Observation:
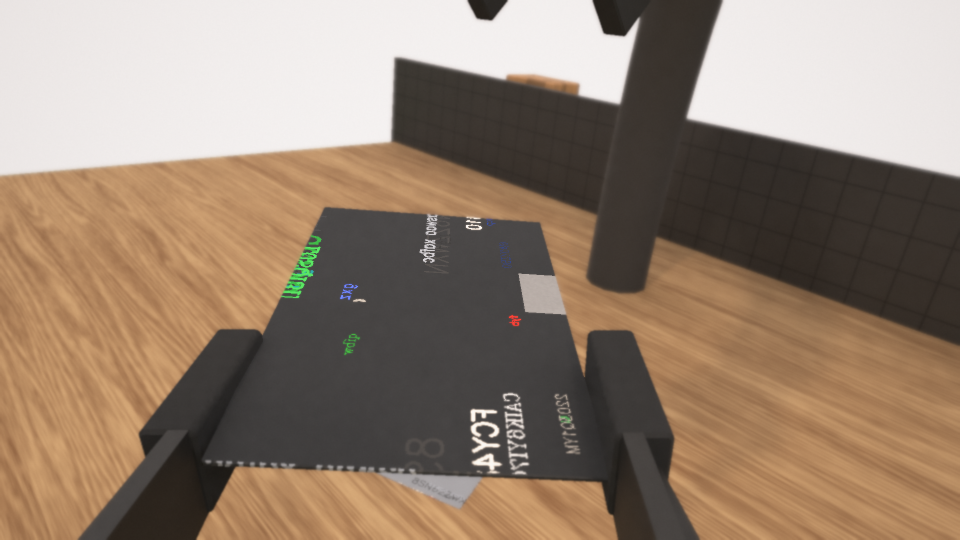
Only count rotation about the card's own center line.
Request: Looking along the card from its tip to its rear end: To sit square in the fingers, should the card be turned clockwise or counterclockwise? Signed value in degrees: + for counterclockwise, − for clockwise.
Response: -6
